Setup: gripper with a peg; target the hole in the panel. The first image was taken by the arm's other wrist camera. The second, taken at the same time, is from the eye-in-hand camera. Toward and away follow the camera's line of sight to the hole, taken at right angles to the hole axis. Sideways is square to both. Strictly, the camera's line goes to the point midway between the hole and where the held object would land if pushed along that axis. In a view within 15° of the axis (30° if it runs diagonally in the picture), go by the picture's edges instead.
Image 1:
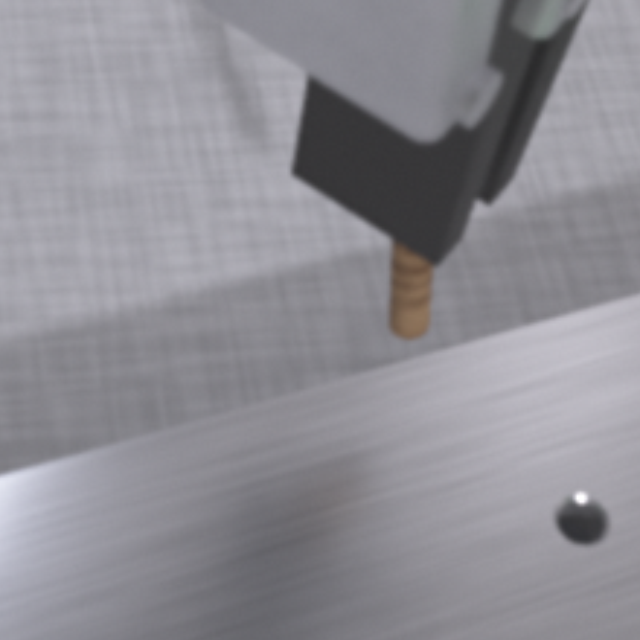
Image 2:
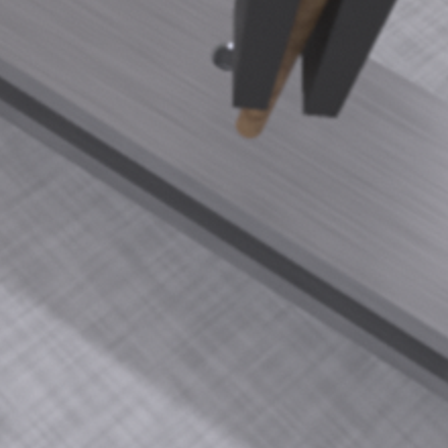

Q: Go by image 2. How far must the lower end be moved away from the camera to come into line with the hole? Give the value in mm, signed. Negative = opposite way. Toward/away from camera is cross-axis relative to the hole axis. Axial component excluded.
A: 27

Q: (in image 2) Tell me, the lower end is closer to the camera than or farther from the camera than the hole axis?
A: Closer

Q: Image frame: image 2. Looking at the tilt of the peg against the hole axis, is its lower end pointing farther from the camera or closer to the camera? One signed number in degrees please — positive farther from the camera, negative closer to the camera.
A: 10

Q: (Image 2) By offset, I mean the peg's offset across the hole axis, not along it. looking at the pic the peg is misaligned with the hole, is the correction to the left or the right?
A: to the left
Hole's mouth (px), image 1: (582, 520)
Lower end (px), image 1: (409, 323)
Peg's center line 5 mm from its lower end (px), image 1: (410, 294)
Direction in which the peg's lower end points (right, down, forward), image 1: [0.04, 0.58, 0.81]
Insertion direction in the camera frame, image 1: [-0.13, 0.51, 0.85]
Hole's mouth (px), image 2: (228, 57)
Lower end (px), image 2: (249, 125)
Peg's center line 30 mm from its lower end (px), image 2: (293, 30)
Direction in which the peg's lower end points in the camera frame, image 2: [-0.15, 0.35, 0.93]
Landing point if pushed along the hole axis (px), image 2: (233, 180)
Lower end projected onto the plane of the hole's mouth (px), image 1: (382, 398)
